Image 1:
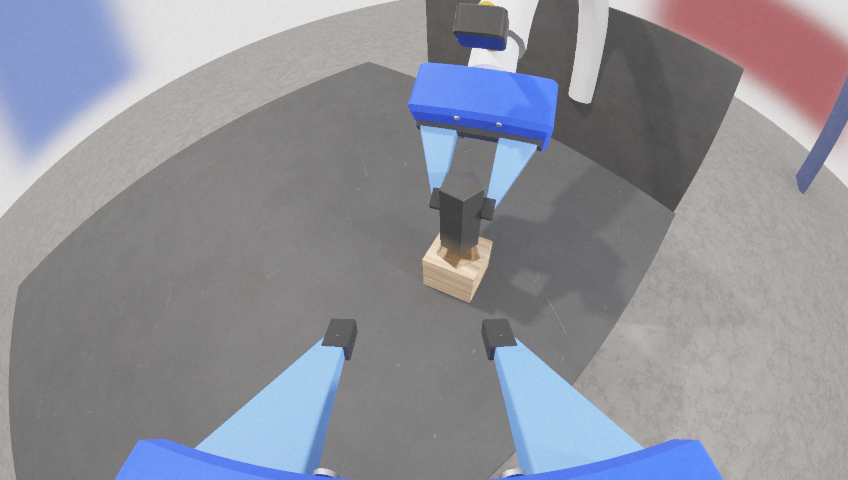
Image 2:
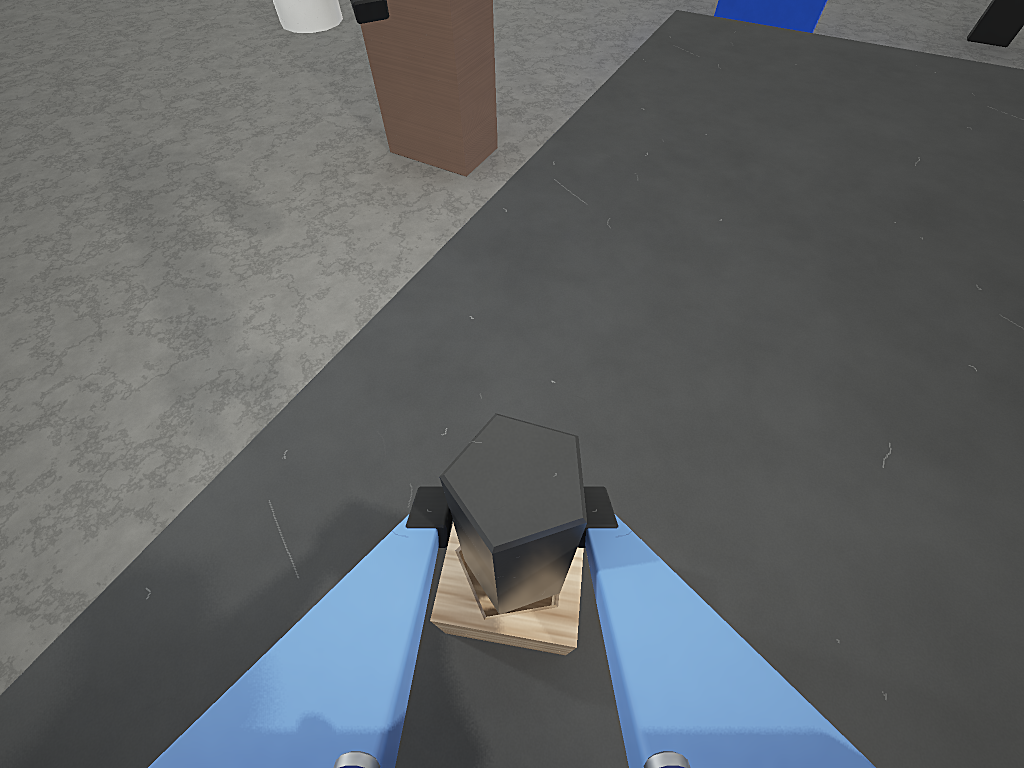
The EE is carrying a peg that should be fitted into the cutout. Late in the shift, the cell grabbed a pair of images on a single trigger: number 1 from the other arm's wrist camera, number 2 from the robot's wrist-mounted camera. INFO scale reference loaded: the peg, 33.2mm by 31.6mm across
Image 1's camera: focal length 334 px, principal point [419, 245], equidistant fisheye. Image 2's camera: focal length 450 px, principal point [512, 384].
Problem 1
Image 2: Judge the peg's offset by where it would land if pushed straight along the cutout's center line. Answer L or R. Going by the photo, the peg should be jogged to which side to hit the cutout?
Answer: L
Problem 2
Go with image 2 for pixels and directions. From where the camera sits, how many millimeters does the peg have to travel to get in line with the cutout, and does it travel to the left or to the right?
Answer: 1 mm, to the left
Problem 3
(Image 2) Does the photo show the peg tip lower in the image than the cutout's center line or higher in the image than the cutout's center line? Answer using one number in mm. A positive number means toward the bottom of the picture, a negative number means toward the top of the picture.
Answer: 3
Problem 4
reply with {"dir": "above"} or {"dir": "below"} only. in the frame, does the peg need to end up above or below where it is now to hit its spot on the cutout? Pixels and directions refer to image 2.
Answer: {"dir": "above"}
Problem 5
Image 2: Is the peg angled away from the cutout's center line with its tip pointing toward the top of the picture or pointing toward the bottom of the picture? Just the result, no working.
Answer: down
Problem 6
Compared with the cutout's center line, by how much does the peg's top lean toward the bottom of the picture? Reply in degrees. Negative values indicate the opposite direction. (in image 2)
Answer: -2
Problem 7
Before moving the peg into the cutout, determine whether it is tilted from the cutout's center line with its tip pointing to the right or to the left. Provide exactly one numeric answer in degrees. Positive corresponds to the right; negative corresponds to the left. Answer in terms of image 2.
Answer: 0
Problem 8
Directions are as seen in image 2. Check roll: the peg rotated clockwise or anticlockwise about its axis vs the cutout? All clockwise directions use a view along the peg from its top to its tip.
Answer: anticlockwise
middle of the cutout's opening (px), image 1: [458, 250]
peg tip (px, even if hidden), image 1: [458, 240]
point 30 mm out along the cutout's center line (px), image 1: [460, 228]
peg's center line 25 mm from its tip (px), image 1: [459, 221]
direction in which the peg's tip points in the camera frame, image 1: [0.06, 0.60, 0.80]
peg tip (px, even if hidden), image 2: [516, 561]
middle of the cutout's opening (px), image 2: [513, 560]
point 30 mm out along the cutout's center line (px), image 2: [512, 537]
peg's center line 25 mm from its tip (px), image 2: [516, 537]
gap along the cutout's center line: 11 mm
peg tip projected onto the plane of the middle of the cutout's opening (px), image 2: [516, 568]
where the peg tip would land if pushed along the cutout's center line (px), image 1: [458, 247]
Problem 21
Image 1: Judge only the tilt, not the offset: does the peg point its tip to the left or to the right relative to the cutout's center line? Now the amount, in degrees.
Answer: 1° right
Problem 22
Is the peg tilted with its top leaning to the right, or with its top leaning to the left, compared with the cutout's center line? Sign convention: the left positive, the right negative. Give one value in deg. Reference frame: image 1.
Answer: 1
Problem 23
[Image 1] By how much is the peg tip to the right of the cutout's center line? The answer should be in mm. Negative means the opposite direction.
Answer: 0
